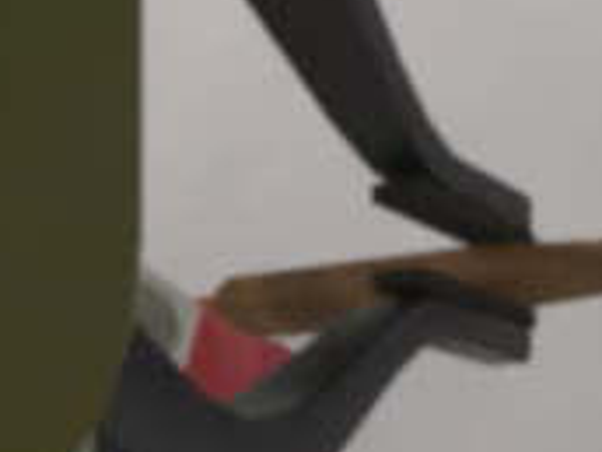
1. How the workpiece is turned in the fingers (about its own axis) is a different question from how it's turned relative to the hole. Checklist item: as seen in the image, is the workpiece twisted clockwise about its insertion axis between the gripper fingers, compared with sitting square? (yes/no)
Yes
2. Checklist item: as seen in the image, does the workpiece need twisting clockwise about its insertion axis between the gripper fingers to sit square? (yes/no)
No
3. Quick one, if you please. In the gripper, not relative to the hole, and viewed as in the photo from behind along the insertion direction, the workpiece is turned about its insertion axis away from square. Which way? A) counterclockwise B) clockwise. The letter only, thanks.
B
